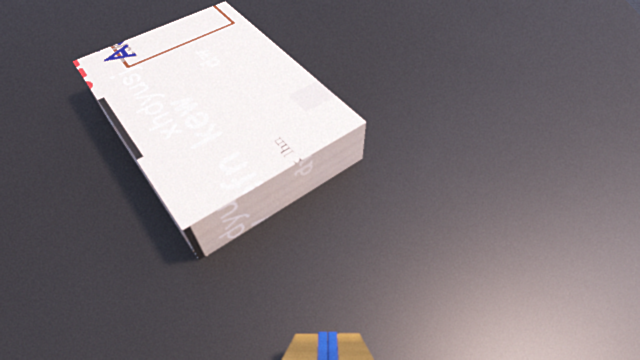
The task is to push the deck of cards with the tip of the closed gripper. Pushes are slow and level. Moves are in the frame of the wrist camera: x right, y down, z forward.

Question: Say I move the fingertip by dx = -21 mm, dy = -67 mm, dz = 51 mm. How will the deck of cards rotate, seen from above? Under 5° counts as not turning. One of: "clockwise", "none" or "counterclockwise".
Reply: counterclockwise
